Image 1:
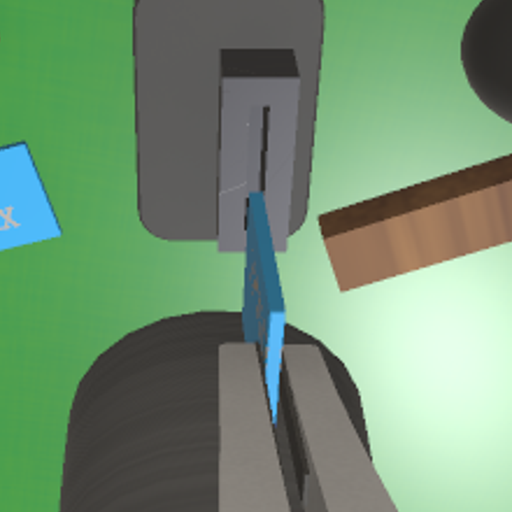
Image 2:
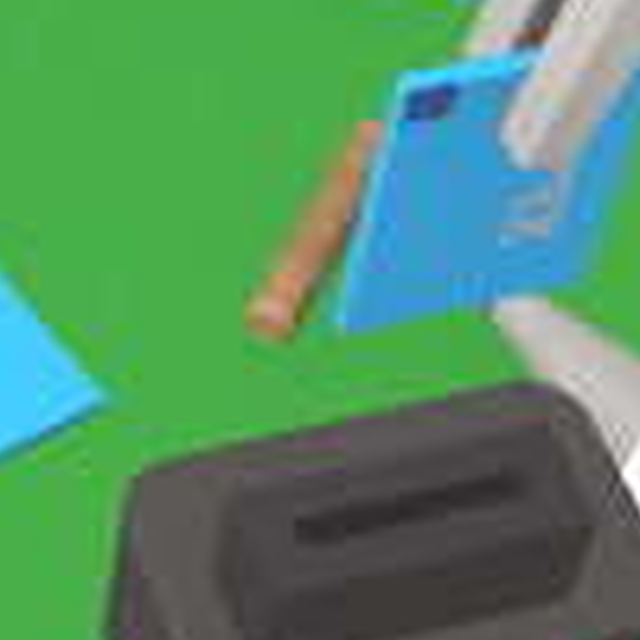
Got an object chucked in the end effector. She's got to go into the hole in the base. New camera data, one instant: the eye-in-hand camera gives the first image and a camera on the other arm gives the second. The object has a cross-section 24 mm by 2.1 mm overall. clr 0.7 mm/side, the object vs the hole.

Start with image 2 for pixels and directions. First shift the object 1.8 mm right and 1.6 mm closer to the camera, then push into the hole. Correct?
Yes. It's already straight, so go ahead.
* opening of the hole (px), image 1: (256, 170)
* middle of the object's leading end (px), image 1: (251, 257)
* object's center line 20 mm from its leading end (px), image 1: (263, 330)
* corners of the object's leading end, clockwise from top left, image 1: (249, 191), (262, 191), (254, 317), (241, 317)
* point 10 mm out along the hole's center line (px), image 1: (259, 197)
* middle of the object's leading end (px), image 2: (457, 301)
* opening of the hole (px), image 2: (414, 507)
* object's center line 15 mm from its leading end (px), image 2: (492, 193)
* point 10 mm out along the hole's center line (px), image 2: (433, 445)
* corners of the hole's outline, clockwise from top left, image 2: (291, 521), (521, 467), (535, 493), (303, 548)
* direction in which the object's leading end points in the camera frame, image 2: [-0.05, 0.47, 0.88]
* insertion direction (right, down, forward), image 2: [-0.04, 0.50, 0.87]
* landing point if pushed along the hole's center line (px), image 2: (399, 490)
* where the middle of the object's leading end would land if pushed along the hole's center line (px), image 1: (243, 173)
